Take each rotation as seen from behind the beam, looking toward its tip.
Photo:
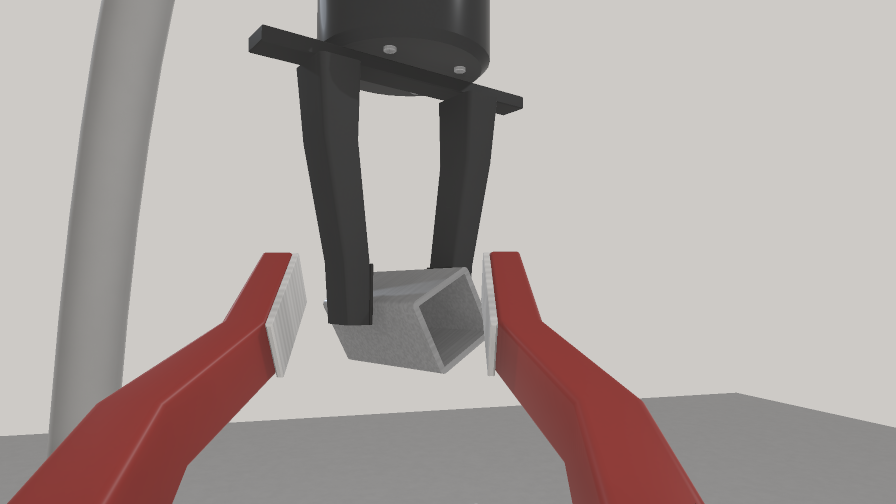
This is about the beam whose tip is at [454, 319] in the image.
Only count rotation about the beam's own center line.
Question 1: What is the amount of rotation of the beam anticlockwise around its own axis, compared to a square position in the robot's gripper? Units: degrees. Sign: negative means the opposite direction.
-28
